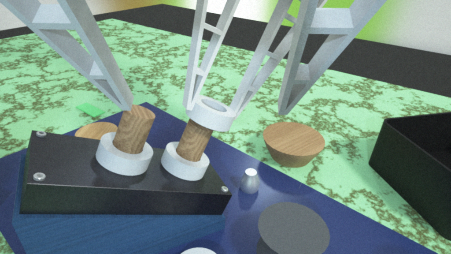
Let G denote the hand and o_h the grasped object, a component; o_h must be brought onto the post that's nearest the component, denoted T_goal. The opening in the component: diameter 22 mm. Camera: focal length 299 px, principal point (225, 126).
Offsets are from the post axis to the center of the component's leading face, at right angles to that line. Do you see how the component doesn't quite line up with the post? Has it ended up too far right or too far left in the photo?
It's ended up too far right.
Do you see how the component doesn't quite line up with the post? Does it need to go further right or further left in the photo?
It needs to go further left.
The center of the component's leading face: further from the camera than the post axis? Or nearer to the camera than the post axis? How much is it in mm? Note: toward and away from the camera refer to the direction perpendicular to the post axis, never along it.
Can't tell exactly from this view: somewhere between 2.0 mm nearer and 8.0 mm further. I'd look again from closer, or from another side.
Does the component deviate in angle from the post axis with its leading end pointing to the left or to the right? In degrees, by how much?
1 degree right
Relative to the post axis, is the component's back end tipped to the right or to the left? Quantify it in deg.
1 degree left
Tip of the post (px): (201, 124)
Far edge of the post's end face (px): (203, 120)
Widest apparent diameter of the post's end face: 27 px
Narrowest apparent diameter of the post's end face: 9 px
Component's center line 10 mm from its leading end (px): (212, 108)
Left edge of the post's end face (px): (189, 118)
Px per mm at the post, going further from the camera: 0.4
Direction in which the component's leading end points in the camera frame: [-0.40, 0.87, 0.30]
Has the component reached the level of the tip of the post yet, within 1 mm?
No
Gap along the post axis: 5.4 mm
